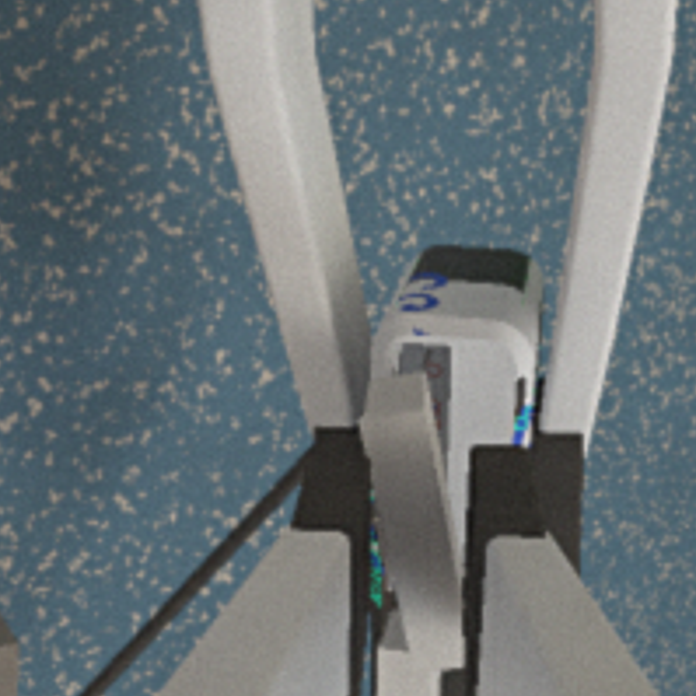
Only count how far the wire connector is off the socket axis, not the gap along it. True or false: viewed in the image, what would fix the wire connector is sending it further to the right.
False
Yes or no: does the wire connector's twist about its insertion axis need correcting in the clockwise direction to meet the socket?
Yes
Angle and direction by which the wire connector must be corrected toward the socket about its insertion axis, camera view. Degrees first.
12° clockwise
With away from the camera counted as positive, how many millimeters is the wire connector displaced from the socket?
3.5 mm
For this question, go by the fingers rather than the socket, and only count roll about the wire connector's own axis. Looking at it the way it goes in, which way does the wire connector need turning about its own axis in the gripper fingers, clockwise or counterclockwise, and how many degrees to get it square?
12° clockwise
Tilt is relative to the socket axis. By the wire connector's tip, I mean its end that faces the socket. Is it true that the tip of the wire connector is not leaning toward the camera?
Yes
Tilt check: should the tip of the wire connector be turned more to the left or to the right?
right
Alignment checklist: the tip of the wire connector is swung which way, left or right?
left
